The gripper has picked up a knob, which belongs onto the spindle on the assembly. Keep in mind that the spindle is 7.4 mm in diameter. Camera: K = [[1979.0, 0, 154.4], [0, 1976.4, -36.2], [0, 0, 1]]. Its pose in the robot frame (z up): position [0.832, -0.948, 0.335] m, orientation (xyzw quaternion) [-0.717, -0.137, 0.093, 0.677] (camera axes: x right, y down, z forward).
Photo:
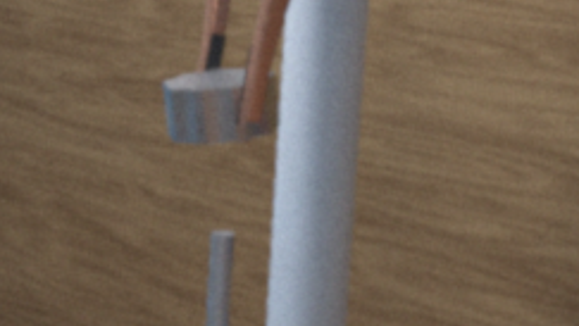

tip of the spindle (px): (223, 233)
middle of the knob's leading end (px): (224, 131)
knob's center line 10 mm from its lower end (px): (221, 100)
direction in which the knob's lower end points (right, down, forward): [0.10, 0.99, 0.11]
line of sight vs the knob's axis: 79 deg
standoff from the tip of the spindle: 32 mm
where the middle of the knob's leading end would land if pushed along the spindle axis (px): (218, 232)
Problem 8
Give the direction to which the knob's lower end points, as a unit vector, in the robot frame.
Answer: [0.13, 0.09, -0.99]
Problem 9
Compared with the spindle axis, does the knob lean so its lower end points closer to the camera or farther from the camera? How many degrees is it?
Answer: 3 deg farther
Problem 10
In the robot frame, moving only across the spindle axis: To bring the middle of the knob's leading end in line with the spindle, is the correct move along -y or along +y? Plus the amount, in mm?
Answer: Hard to tell from this view: somewhere between 7 mm -y and 3 mm +y. A closer look or another angle would help.
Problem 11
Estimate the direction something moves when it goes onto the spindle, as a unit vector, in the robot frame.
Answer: [0.00, 0.00, -1.00]
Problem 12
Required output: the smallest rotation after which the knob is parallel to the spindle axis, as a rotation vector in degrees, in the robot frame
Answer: [-5, 7, 0]
